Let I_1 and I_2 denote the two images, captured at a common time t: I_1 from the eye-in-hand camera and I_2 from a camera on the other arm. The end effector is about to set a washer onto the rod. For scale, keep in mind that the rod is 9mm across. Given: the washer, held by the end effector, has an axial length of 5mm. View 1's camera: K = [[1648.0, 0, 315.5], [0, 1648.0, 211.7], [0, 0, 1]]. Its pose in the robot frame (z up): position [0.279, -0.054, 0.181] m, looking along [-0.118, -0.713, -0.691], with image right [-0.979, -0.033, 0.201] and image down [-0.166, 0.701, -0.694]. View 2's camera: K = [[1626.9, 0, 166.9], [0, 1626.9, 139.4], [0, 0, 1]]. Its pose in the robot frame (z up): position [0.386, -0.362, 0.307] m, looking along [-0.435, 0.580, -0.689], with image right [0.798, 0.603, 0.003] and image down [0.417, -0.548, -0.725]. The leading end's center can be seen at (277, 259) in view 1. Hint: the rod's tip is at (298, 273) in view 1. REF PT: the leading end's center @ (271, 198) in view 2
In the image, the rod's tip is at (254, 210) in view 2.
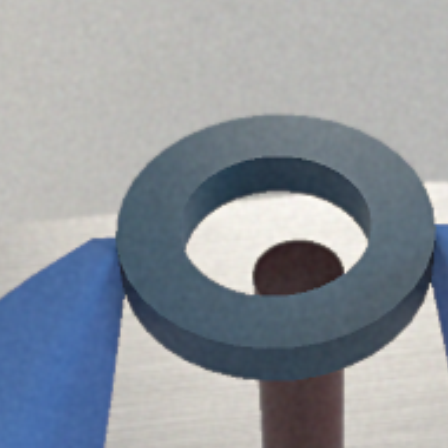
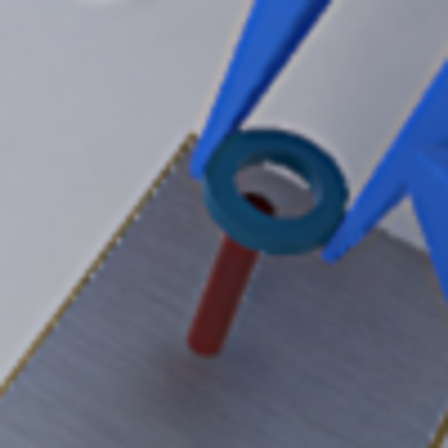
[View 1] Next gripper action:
It's lined up and straight, so push it straight on.
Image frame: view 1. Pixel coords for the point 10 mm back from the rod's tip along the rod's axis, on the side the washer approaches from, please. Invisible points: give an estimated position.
(296, 202)
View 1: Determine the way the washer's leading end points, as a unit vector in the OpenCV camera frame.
[0.01, 0.69, 0.73]
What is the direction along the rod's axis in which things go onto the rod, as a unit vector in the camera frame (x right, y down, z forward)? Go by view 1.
[0.01, 0.69, 0.73]
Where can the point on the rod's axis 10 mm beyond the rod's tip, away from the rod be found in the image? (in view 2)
(266, 179)
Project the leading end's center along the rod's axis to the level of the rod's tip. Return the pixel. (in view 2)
(267, 210)
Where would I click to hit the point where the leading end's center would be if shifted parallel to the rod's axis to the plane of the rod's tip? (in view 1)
(278, 287)
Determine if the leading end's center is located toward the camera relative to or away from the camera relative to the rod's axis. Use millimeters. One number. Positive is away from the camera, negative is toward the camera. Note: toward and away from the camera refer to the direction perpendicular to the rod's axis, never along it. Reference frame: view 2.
1
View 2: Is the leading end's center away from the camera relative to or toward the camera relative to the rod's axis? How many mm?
1 mm away
